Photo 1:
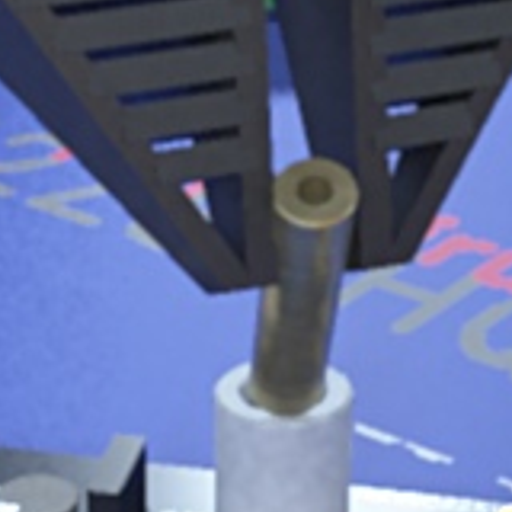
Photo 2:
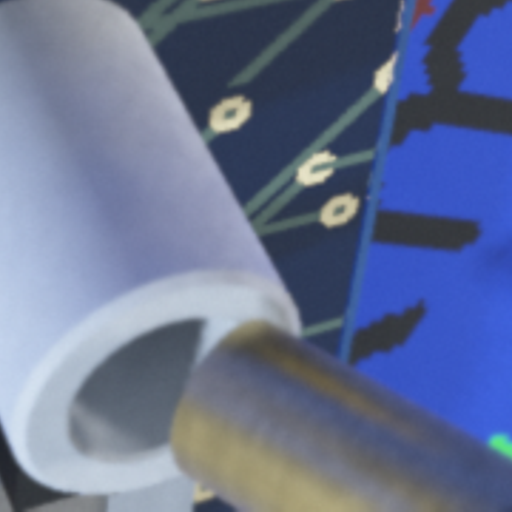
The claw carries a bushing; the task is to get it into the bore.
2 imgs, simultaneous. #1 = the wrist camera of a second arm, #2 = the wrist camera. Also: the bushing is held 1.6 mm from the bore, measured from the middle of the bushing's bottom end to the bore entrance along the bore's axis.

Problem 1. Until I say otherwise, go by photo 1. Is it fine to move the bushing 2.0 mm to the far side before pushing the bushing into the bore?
Not yet. Swing the bushing's rear end 4 degrees left and 27 degrees to the far side, pivoting on its tip. Then make that move, and slide it straight in.

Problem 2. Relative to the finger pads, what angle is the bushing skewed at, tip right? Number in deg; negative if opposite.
8
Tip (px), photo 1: (285, 385)
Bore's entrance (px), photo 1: (282, 389)
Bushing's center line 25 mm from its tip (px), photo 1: (312, 206)
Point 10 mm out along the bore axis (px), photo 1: (283, 285)
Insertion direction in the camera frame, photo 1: [0.10, 0.82, 0.56]
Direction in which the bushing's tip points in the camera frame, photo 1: [0.09, 0.47, 0.88]
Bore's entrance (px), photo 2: (163, 391)
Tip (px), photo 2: (228, 397)
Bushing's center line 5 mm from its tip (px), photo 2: (331, 458)
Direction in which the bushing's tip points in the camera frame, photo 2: [-0.80, -0.29, 0.52]
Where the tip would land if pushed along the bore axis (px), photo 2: (212, 366)
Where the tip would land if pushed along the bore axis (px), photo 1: (285, 401)
